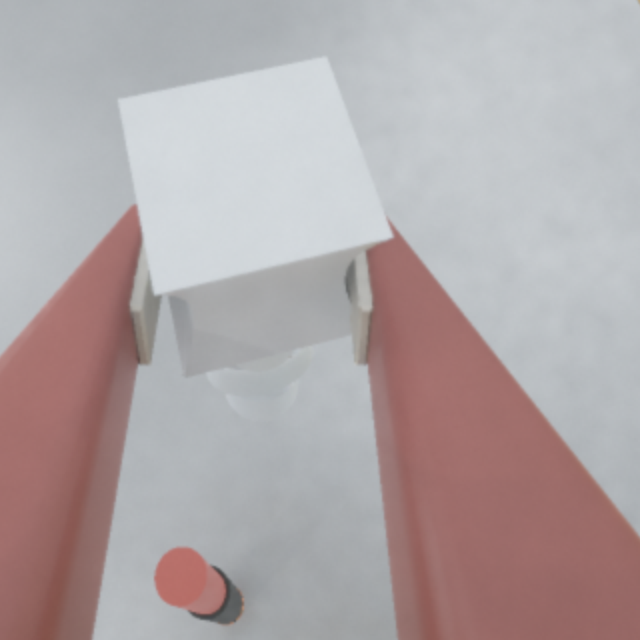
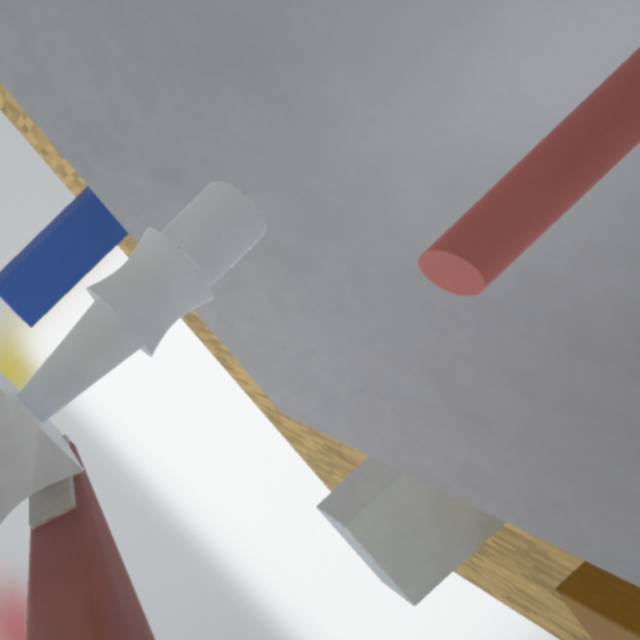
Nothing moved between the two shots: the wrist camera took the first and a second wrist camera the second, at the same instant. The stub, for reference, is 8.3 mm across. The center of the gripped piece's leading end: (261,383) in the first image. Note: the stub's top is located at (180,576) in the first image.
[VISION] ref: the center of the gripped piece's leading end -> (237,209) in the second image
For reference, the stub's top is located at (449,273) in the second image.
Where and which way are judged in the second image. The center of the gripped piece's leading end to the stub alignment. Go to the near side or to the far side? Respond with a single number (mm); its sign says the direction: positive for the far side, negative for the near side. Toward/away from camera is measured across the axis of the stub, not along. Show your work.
Leading end at (237,209), stub at (449,273)
Gap along the axis ≈ 5.2 mm
Pushed straight on, it lands at (259,187)
Its miss has a component of 49.9 px to the far side
Scale that way ≈ 3.74 px/mm
Offset = 49.9 / 3.74 = 13.3 mm
Answer: -13.3
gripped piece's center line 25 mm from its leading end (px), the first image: (258,336)
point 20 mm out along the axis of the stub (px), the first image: (165,566)
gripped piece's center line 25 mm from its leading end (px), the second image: (130,311)
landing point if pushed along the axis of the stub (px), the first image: (261,391)
